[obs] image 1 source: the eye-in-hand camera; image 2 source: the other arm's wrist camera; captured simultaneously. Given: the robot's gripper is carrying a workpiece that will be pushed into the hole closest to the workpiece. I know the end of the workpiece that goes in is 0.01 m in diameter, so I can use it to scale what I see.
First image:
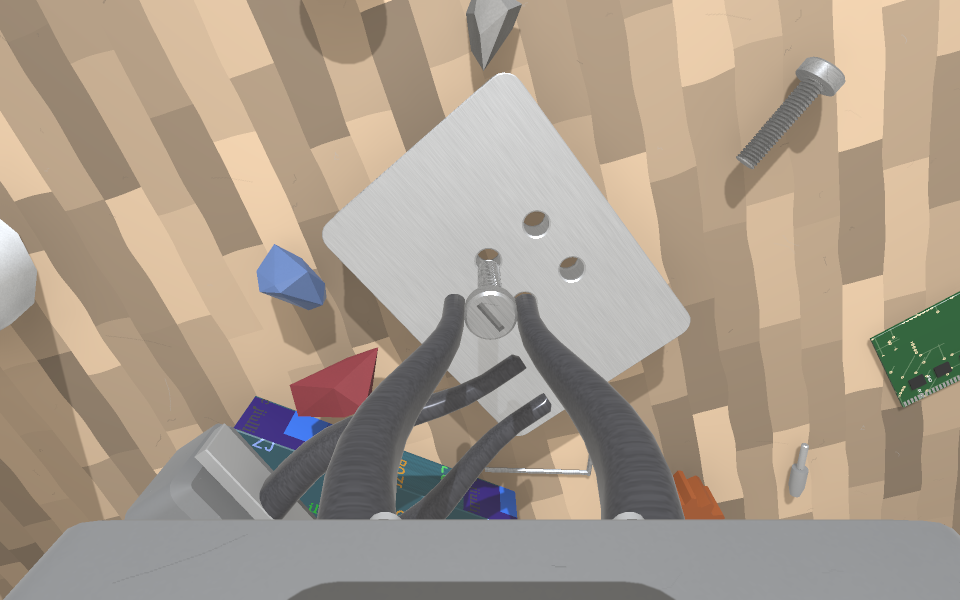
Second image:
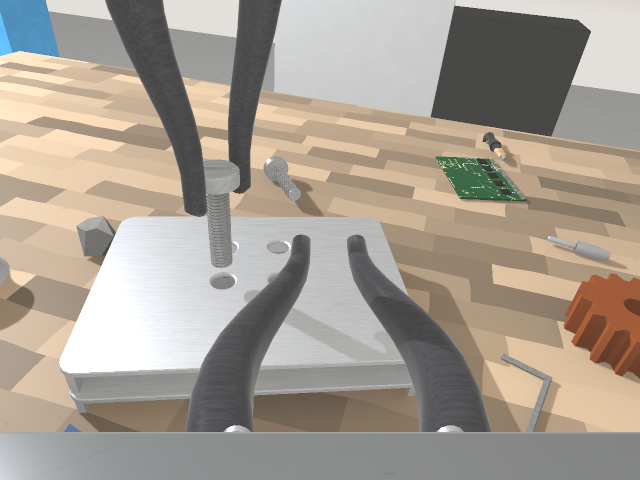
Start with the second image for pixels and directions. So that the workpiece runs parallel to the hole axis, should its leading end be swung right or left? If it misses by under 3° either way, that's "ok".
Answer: ok
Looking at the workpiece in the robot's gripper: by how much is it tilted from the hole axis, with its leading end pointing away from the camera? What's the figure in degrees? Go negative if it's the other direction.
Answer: 0.0
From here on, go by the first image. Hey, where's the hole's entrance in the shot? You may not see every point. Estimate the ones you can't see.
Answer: x=488, y=261
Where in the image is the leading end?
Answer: x=488, y=269
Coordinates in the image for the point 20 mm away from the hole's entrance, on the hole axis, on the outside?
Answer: x=489, y=277
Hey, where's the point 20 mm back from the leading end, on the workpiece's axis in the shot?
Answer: x=489, y=287
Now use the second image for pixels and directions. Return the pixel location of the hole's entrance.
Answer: x=223, y=280
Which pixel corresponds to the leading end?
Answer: x=222, y=262
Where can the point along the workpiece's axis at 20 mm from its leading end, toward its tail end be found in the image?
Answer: x=219, y=226
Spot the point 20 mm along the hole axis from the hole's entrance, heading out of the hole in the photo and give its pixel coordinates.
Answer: x=220, y=246
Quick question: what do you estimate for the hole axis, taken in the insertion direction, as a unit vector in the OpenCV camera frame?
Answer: [-0.07, 0.82, 0.57]
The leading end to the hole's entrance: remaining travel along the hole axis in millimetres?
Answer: 11.1 mm
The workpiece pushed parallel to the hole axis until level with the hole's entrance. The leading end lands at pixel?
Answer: x=223, y=280
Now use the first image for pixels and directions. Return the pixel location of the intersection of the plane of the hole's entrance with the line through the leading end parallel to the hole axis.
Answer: x=488, y=261
